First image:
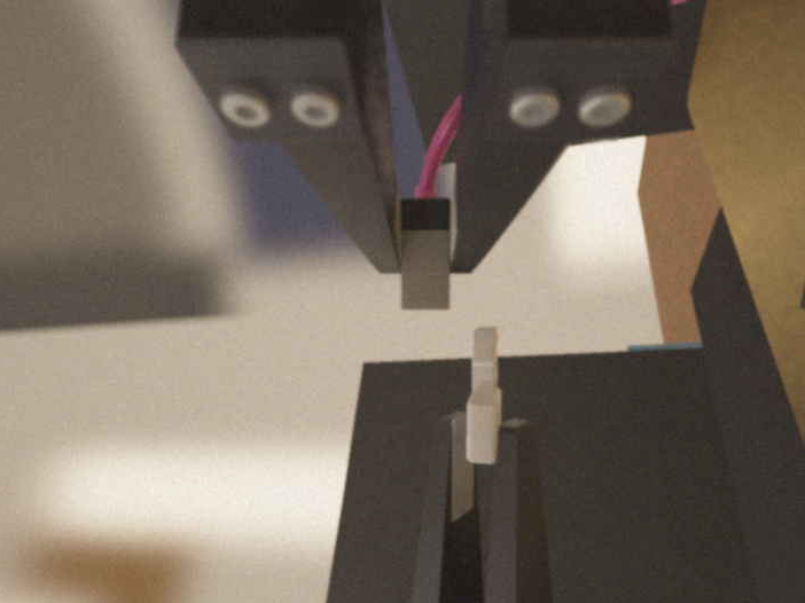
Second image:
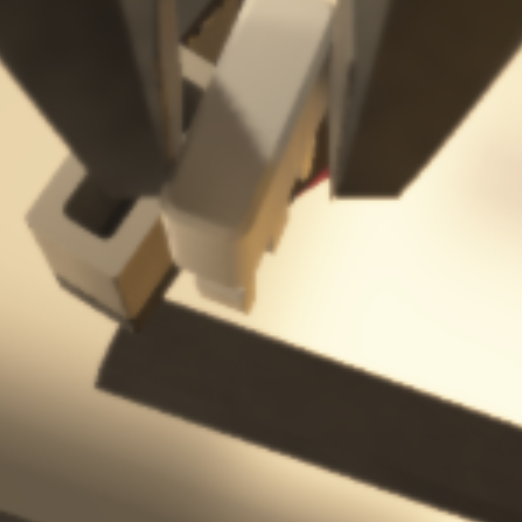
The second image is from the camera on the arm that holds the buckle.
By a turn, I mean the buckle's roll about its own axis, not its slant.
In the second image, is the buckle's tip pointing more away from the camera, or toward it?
Away
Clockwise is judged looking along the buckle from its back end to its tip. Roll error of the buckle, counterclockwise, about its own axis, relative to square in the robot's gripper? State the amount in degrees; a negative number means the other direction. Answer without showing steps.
-22
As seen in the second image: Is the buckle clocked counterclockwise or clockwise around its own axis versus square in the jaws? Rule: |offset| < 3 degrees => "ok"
Clockwise
